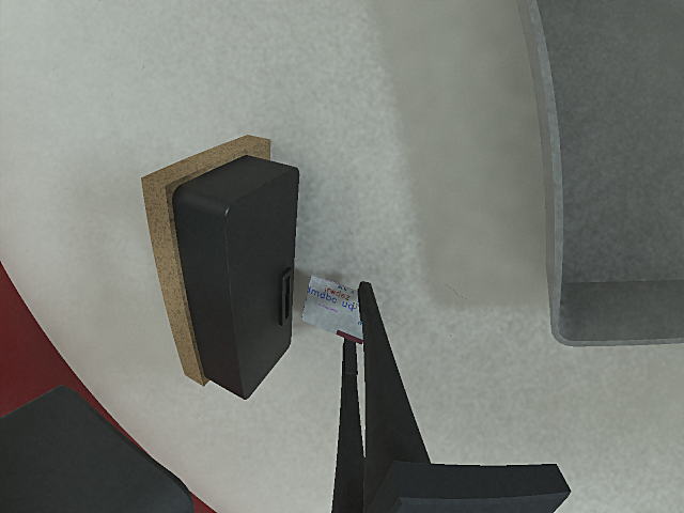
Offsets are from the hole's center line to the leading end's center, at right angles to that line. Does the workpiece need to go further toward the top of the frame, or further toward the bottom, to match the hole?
Further toward the bottom

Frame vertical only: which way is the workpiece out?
Toward the top

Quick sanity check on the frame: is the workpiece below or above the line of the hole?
Above

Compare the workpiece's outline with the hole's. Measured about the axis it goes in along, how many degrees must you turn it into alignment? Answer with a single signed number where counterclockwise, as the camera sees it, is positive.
+17 degrees

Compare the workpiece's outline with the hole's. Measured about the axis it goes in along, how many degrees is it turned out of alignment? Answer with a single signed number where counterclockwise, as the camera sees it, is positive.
-17 degrees

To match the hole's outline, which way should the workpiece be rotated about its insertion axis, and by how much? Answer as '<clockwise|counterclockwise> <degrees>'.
counterclockwise 17

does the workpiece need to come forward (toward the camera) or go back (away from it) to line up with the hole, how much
forward, 2.3 mm

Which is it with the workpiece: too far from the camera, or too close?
Too far from the camera, 2.3 mm.
